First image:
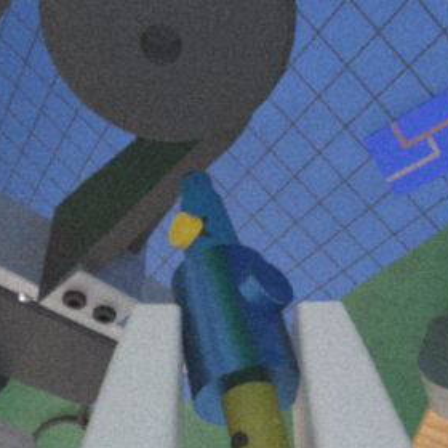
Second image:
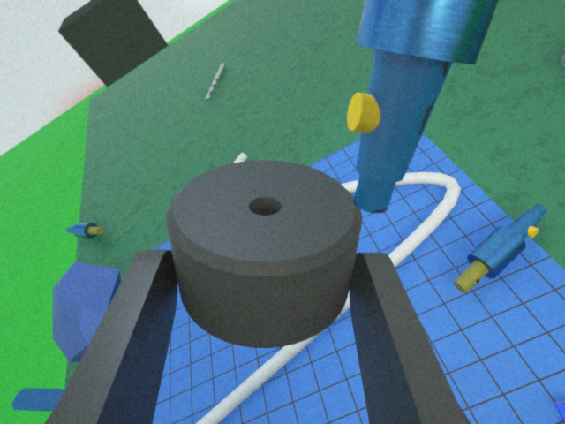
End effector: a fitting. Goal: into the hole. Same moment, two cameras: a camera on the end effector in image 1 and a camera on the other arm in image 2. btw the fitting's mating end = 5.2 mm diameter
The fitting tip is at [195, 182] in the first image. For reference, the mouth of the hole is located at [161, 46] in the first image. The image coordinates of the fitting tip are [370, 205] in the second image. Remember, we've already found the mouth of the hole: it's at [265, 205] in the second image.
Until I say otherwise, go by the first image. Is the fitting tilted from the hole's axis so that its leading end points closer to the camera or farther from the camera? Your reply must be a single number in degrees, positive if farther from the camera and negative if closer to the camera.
1

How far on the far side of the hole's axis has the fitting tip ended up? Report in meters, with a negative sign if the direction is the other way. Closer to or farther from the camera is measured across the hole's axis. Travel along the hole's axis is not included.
0.0177

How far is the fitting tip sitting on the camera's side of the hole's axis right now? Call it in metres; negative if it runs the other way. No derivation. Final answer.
-0.0177

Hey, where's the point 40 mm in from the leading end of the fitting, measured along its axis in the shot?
[247, 392]

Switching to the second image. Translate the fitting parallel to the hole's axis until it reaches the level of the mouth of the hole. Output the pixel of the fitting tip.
[362, 241]

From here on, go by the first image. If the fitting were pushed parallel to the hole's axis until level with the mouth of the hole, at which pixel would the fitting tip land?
[195, 154]

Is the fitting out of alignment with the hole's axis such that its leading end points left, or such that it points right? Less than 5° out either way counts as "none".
Left

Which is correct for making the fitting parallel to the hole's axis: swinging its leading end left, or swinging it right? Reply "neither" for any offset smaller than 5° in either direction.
Right

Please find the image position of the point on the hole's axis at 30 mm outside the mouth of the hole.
[152, 192]

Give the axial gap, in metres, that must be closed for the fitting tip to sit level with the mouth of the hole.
0.0070 m

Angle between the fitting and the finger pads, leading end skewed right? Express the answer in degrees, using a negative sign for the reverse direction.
-10

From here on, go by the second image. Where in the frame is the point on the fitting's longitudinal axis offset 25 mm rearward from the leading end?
[424, 17]

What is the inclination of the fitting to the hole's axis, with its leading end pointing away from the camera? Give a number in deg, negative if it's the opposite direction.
-8

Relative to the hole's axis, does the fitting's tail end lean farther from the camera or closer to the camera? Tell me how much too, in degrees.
Farther, 8°
